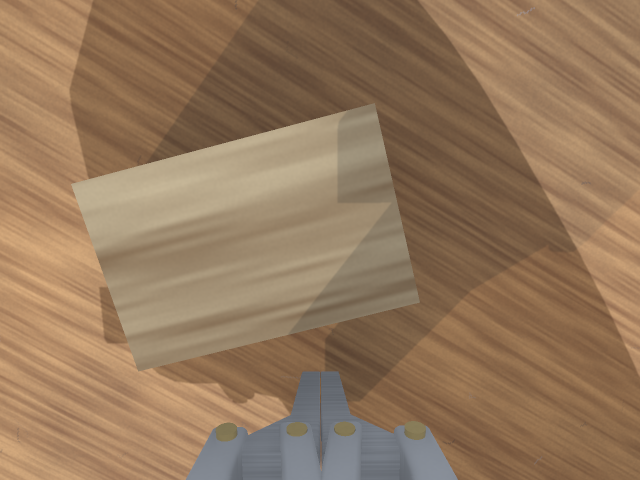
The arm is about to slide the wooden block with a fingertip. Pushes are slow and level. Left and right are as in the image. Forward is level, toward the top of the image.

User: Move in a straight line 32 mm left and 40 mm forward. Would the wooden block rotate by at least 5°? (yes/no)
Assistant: yes

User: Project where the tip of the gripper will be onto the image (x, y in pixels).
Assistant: [203, 271]
